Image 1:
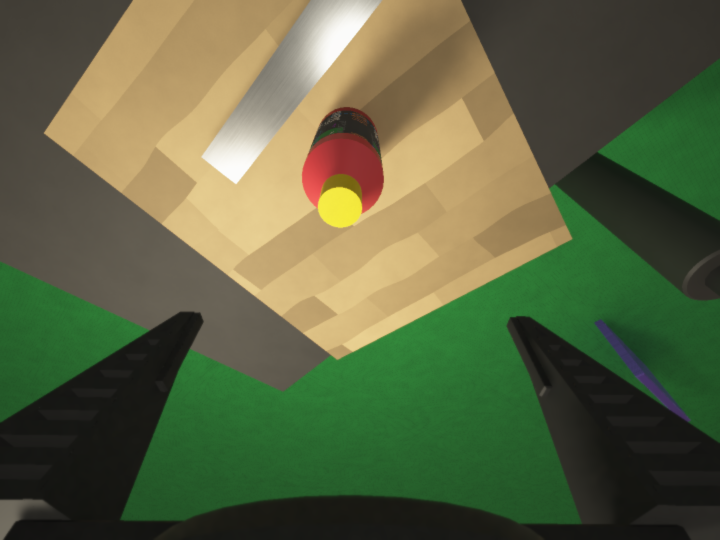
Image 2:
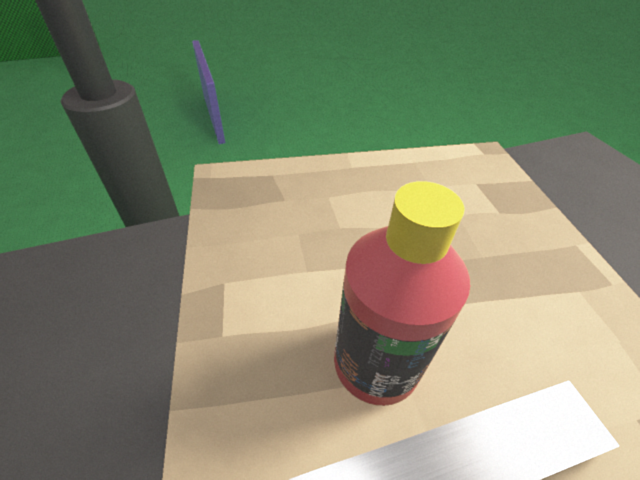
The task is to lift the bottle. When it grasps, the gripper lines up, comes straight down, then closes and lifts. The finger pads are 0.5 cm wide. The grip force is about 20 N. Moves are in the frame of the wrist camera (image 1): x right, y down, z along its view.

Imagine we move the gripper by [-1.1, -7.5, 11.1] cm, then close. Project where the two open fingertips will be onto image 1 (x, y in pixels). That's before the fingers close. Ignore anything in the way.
[263, 182] and [418, 185]

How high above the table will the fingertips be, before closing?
12.6 cm

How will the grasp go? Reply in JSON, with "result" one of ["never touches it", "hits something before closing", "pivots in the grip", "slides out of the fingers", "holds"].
{"result": "holds"}

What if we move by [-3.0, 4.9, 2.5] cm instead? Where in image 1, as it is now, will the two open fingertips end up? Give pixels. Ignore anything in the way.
[160, 424] and [411, 427]

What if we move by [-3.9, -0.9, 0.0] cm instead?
[89, 290] and [395, 295]

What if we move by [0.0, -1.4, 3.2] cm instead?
[236, 275] and [475, 278]

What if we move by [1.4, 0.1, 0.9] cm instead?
[250, 314] and [533, 318]

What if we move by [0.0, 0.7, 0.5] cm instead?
[209, 335] and [501, 339]

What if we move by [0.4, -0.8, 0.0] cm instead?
[214, 293] and [519, 297]

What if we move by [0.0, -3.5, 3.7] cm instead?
[240, 227] and [471, 231]

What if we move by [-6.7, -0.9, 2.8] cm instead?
[77, 285] and [323, 289]
